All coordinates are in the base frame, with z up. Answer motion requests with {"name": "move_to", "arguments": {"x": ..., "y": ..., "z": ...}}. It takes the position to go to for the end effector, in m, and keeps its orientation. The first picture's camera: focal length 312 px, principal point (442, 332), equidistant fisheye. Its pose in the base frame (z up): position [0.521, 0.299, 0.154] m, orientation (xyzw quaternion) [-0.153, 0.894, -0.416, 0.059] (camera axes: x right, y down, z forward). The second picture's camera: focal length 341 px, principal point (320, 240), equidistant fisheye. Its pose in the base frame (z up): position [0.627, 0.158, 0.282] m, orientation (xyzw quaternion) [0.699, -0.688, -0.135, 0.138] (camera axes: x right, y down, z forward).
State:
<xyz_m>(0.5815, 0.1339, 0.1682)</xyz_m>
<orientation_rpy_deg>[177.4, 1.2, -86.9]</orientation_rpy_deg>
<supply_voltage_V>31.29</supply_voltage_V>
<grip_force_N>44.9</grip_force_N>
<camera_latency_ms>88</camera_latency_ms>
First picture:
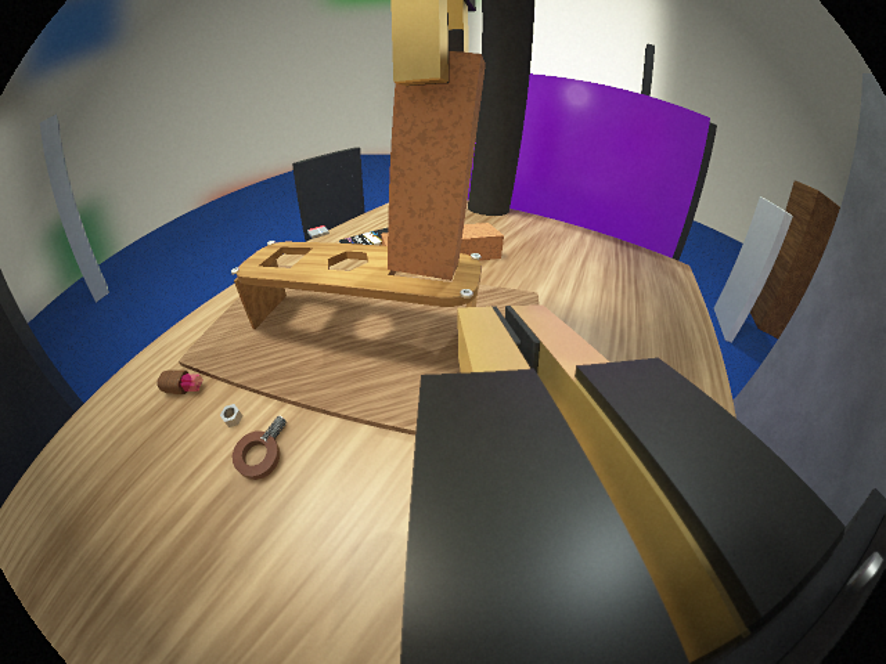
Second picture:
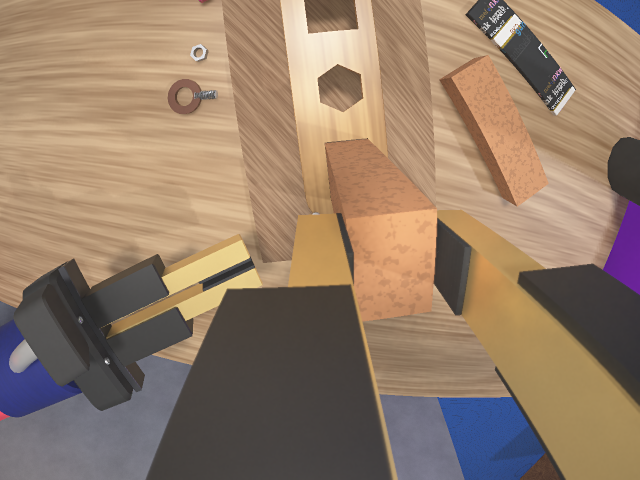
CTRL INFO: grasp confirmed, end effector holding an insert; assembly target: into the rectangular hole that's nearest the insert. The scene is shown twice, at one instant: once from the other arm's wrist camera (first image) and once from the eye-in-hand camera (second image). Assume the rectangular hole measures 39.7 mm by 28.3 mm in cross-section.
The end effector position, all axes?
(0.5815, 0.1339, 0.1682)
